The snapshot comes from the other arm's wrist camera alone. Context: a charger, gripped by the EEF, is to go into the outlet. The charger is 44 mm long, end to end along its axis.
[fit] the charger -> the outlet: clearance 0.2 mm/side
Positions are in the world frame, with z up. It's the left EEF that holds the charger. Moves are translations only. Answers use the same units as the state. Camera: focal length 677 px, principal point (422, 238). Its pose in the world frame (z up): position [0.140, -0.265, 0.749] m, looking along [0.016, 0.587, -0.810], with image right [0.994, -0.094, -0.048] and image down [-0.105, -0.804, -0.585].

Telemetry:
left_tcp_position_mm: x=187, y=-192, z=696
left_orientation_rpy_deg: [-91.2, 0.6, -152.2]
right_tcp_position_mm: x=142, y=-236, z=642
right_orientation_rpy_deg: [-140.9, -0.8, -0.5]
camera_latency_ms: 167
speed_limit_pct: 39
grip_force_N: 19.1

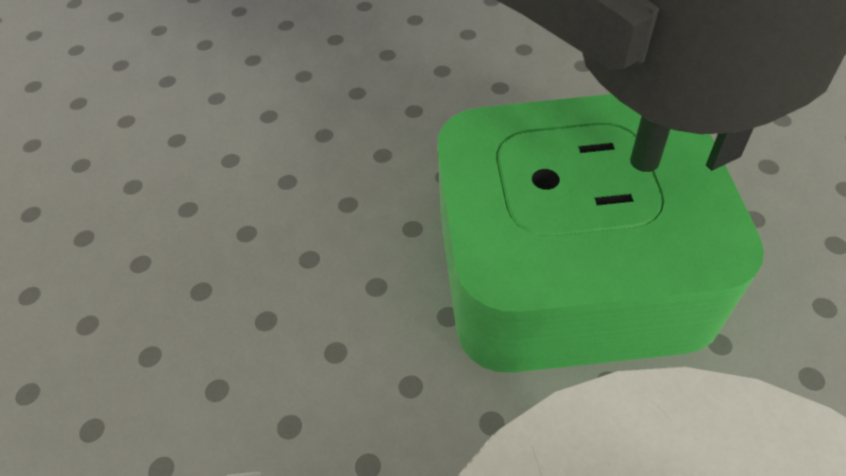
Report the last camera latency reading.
167 ms
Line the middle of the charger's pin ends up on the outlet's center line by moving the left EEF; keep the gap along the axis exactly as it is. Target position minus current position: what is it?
x=-14, y=5, z=0
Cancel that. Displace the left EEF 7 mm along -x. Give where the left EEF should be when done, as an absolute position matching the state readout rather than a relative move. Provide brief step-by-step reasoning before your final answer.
Now at x=187, y=-192, z=696
Move by x=-7, y=0, z=0
x: 187 - 7 = 180
y: -192 + 0 = -192
z: 696 + 0 = 696
=> x=180, y=-192, z=696
